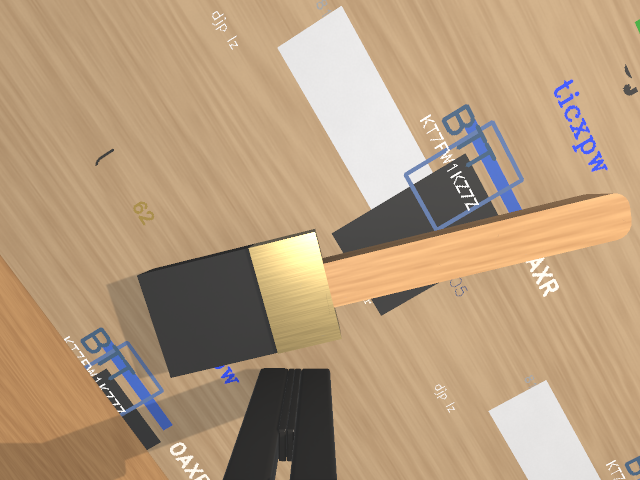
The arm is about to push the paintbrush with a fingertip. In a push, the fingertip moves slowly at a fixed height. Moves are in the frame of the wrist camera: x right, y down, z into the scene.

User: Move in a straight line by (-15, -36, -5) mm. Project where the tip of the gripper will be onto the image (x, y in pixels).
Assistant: (257, 297)

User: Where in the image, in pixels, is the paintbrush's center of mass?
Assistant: (338, 279)

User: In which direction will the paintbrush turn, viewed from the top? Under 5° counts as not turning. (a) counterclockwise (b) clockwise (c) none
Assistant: b
